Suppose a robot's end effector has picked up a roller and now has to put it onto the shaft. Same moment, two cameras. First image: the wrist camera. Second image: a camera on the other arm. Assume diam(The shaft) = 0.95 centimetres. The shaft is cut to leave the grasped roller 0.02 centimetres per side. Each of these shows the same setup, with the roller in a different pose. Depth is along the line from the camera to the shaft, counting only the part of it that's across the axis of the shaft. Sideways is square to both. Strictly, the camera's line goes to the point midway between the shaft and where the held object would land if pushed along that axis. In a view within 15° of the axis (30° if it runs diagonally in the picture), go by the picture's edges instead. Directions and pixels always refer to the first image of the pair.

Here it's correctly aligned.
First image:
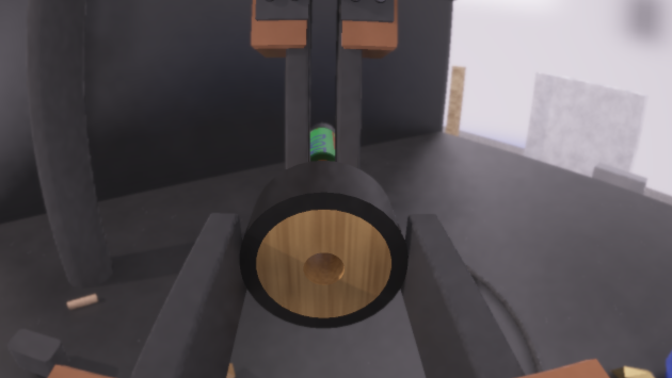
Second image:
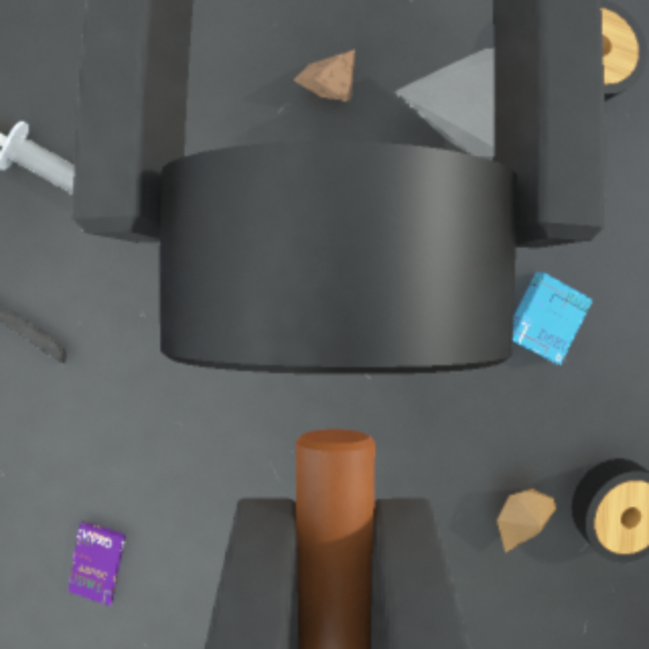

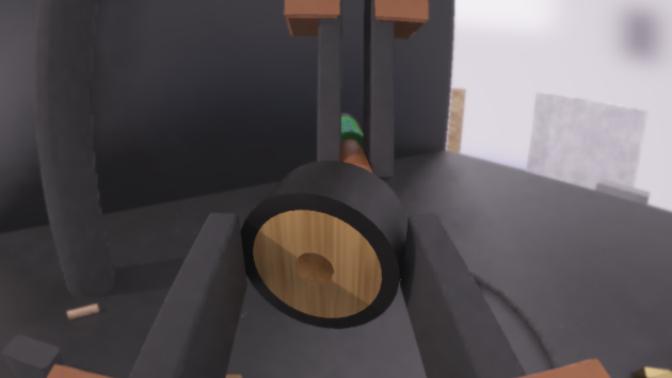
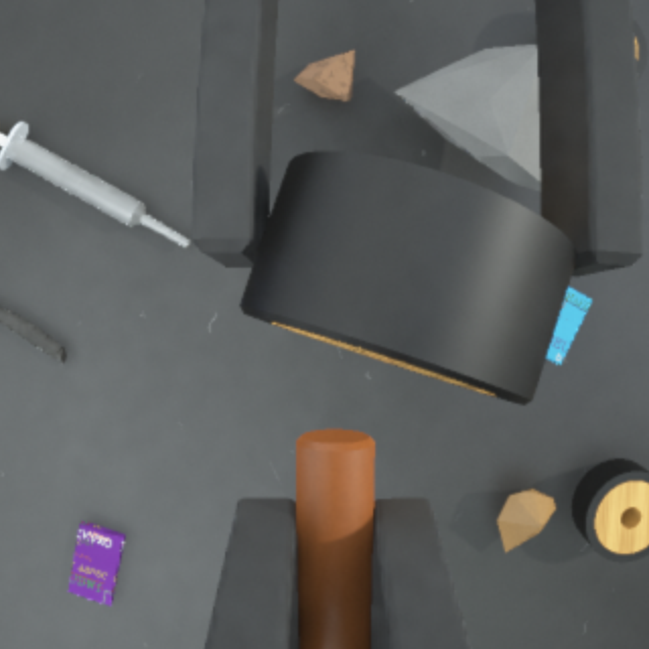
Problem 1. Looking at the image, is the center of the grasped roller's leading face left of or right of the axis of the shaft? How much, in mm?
Left, 8.6 mm
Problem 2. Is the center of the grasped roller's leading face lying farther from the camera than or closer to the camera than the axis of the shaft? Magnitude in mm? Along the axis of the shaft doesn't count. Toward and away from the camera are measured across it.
Farther, 9.9 mm
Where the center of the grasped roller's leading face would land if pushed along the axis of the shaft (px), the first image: (335,214)
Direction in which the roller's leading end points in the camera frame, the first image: [0.24, -0.37, 0.90]

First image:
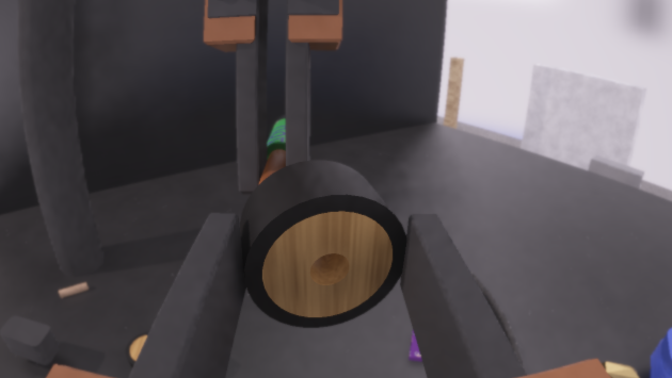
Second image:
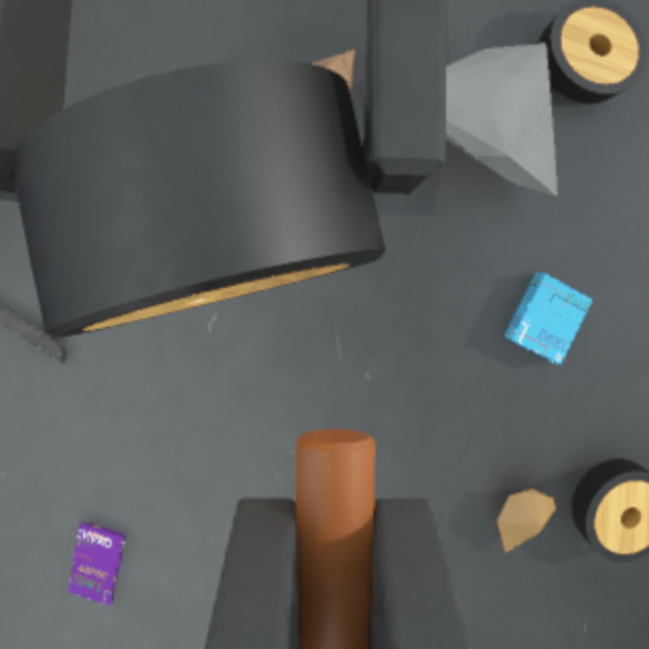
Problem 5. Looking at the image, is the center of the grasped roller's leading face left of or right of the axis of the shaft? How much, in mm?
Right, 14.0 mm
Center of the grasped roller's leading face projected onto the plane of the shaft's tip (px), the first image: (312,199)
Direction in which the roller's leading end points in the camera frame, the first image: [-0.29, -0.39, 0.87]

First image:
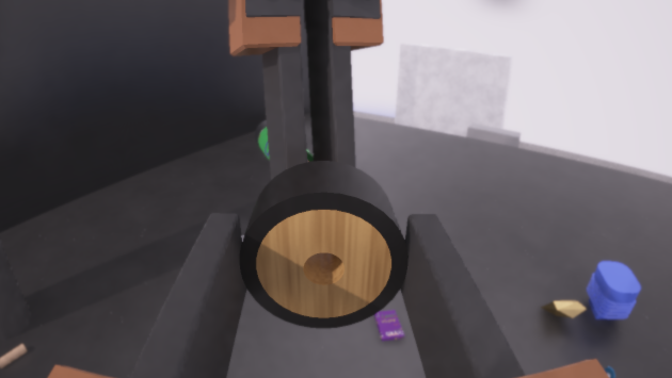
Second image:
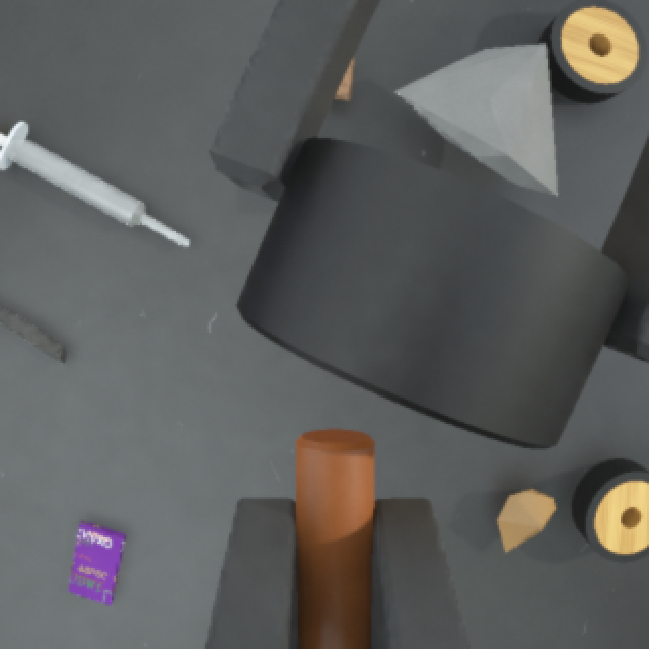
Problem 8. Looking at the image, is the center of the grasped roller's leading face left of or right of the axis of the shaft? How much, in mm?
Left, 5.9 mm
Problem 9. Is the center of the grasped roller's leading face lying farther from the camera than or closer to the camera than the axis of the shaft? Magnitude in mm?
Closer, 4.1 mm
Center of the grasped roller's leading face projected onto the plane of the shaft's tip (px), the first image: (313,214)
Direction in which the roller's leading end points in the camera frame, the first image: [-0.06, -0.35, 0.93]

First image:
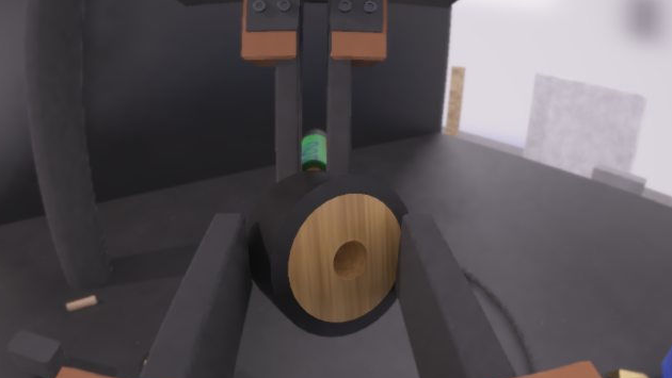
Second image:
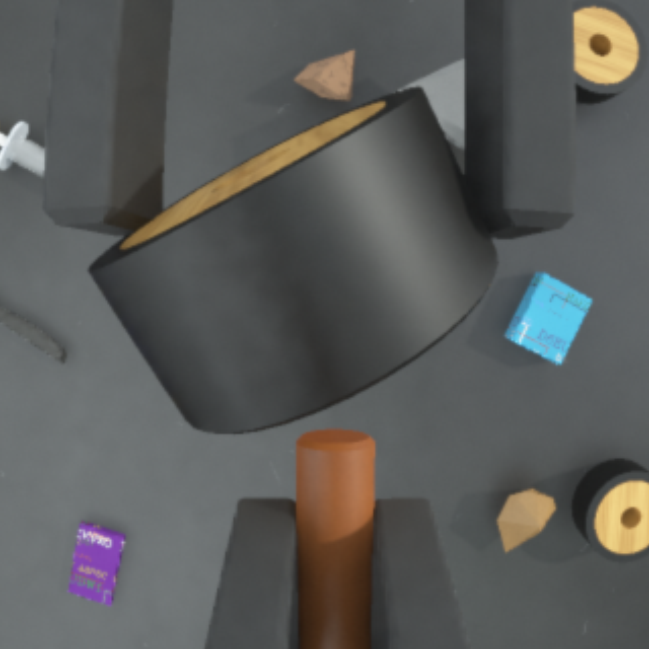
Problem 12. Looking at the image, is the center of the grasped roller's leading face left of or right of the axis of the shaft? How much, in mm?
0.0 mm
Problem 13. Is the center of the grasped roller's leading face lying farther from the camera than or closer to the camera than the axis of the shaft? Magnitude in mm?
0.0 mm
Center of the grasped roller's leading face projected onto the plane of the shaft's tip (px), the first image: (312,219)
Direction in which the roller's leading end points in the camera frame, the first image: [-0.53, -0.06, 0.85]

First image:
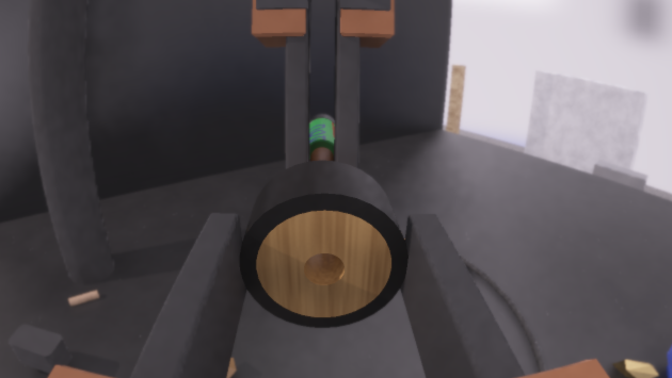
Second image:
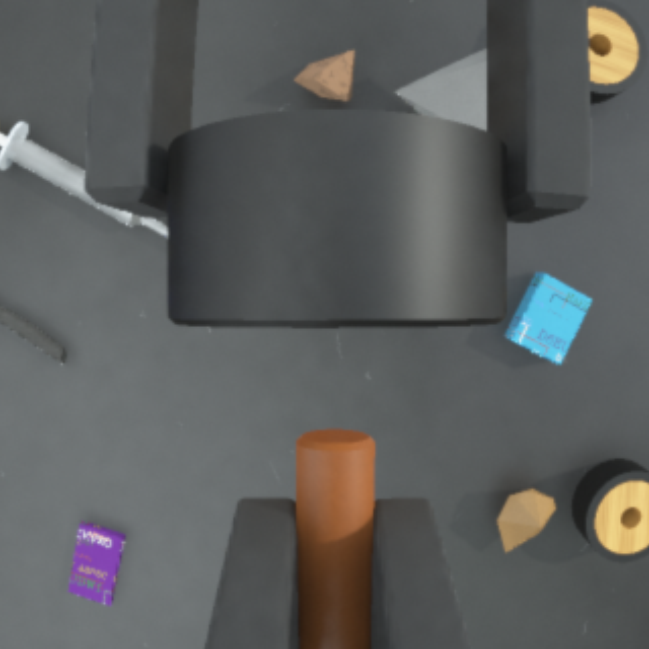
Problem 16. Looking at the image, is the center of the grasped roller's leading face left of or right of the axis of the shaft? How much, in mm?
Left, 0.1 mm
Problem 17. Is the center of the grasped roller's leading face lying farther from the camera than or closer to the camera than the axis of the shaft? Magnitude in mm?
Farther, 3.7 mm
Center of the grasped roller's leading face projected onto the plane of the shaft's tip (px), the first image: (322,204)
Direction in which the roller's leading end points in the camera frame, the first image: [-0.08, -0.37, 0.93]
